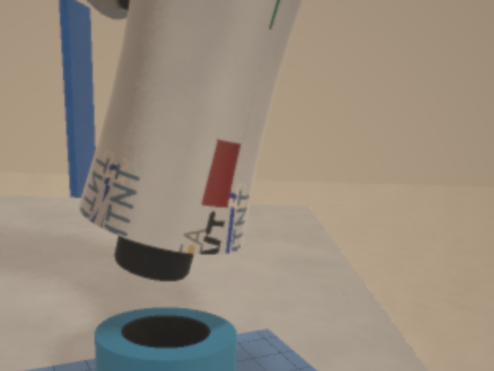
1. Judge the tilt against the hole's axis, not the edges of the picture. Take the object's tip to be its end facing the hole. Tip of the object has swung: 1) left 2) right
1

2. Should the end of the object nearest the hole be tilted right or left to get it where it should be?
right

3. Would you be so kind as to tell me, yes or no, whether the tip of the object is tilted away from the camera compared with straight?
Yes

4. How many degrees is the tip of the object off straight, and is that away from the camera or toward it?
6.0°, away from the camera

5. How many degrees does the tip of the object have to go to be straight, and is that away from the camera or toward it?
6.0°, toward the camera

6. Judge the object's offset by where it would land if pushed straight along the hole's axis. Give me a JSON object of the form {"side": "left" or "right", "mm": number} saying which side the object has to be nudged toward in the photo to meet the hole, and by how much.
{"side": "right", "mm": 2.6}

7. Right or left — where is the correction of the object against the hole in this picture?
Right

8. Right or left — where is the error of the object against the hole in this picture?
Left
